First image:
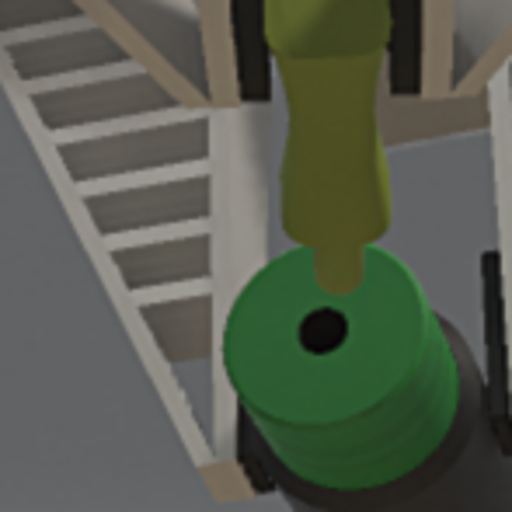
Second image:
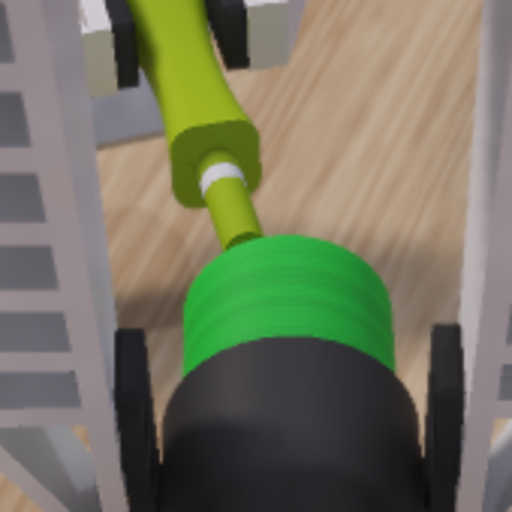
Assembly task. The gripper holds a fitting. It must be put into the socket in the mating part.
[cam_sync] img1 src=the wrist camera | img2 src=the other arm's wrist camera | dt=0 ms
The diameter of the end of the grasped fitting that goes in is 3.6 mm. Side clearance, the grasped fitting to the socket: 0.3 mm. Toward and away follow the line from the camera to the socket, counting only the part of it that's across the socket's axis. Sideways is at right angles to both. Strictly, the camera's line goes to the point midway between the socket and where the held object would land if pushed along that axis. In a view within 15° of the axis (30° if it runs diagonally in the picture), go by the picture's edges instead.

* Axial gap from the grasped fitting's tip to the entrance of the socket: 7.7 mm
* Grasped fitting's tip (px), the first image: [339, 274]
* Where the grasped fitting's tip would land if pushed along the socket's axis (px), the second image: [246, 316]
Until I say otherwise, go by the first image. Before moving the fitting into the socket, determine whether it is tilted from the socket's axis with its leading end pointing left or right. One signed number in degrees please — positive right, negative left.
-13
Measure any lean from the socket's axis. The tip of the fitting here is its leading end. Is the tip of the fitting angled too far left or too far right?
Too far left
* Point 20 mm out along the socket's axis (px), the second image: [284, 149]
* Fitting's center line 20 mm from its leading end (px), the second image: [190, 90]
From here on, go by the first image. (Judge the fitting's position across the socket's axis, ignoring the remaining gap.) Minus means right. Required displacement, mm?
3.1 mm
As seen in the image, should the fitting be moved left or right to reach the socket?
Left
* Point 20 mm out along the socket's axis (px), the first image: [247, 196]
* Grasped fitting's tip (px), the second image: [245, 250]
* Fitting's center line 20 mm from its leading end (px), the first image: [331, 113]
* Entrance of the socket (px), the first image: [323, 331]
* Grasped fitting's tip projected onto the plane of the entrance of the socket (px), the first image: [364, 323]
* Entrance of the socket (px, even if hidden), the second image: [288, 317]
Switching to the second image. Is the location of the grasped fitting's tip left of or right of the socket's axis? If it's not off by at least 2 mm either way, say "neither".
Left
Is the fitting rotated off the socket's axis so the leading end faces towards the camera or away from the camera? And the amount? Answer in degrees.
1 degree away
